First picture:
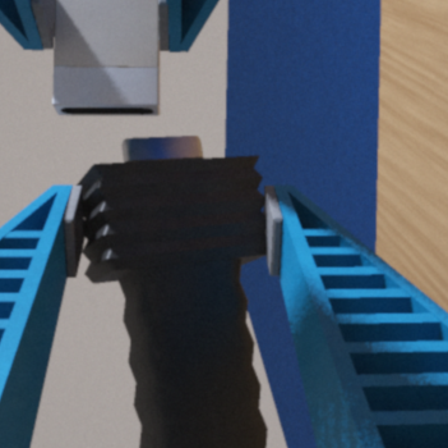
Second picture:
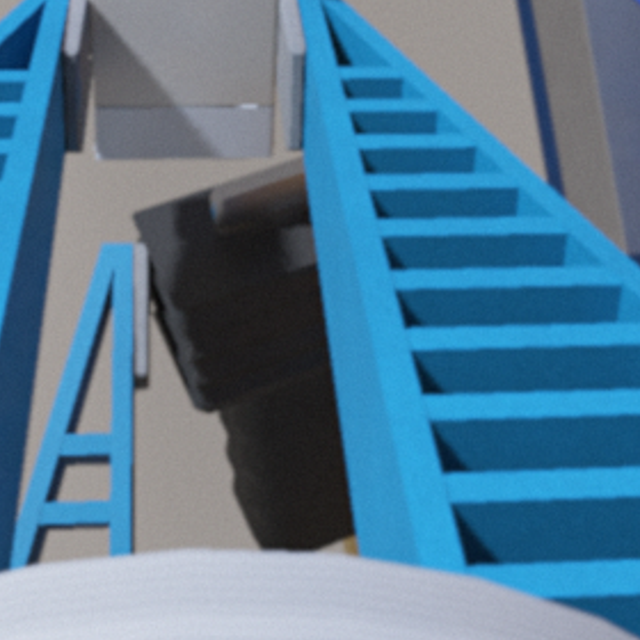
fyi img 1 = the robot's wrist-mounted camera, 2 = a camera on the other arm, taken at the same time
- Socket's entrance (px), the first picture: [107, 111]
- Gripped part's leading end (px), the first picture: [161, 138]
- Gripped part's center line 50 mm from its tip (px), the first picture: [192, 363]
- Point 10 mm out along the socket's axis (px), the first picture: [107, 154]
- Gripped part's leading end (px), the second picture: [272, 174]
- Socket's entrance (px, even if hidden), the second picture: [185, 142]
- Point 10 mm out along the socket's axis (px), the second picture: [185, 199]
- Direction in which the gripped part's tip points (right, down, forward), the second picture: [-0.09, -0.83, -0.55]
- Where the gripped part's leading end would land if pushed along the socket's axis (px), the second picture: [274, 139]
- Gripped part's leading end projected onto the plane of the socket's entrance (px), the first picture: [161, 112]
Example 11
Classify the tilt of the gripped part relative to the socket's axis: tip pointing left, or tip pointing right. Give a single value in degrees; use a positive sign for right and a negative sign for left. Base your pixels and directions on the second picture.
-8
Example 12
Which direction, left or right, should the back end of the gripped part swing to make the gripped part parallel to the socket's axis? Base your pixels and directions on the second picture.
Left
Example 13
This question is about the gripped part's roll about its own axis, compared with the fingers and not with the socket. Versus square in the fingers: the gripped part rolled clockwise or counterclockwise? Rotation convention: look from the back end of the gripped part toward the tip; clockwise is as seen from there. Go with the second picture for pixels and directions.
Clockwise
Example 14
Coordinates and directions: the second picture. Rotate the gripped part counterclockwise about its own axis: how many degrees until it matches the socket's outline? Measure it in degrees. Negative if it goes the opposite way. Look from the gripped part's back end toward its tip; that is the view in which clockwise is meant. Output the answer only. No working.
18
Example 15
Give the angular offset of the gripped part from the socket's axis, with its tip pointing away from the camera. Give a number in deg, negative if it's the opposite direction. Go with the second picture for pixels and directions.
0
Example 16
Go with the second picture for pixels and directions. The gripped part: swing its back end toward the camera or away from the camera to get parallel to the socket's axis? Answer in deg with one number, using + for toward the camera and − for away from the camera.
0
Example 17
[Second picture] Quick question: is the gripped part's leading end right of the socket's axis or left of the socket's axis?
Right
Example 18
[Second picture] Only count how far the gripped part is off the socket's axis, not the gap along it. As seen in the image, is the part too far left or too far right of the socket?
Too far right
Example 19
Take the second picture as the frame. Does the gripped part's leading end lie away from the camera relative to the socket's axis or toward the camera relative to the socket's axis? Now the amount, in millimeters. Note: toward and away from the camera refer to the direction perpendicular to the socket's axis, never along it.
Away, 0.9 mm
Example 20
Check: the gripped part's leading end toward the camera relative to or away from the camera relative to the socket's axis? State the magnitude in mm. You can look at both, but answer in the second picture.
Away, 0.9 mm
